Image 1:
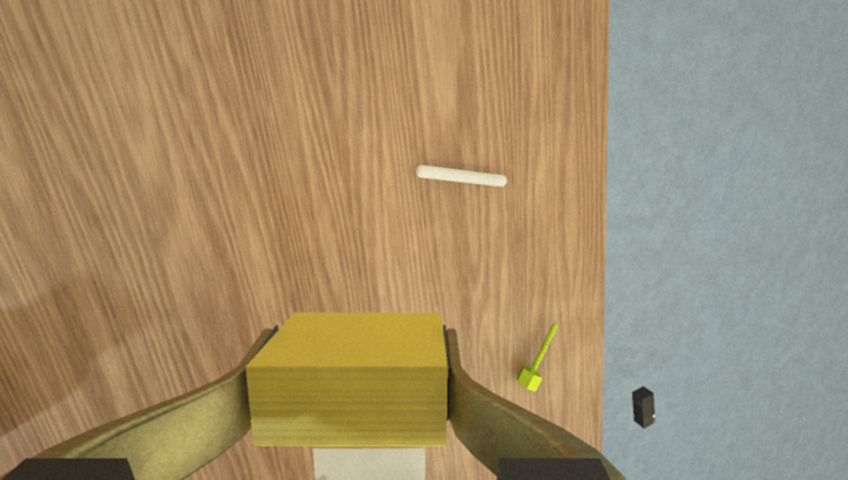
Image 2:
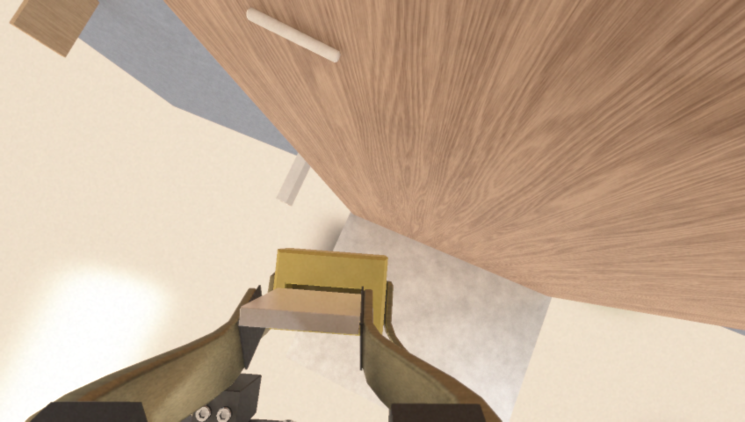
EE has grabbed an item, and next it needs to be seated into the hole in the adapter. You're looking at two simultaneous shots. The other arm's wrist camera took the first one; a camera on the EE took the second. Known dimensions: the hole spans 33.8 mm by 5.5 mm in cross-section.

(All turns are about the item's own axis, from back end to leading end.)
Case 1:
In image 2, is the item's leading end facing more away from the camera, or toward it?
away
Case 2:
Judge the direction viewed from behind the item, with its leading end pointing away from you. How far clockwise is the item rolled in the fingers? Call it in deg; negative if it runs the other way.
4
